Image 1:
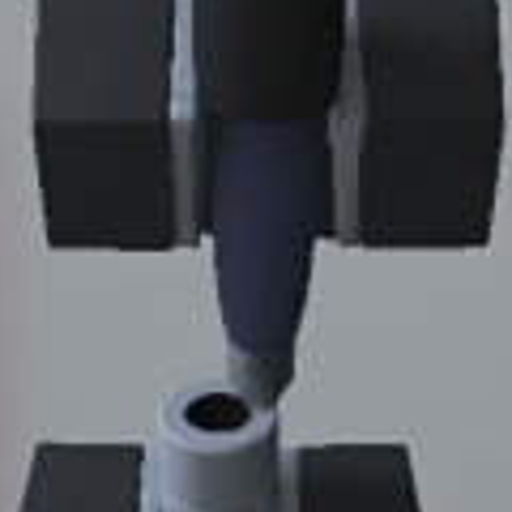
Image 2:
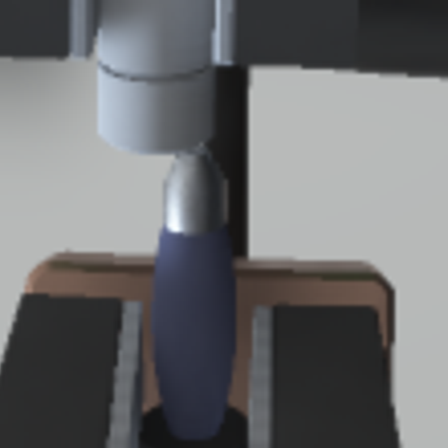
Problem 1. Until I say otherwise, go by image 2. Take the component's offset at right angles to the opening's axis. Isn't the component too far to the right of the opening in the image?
Yes
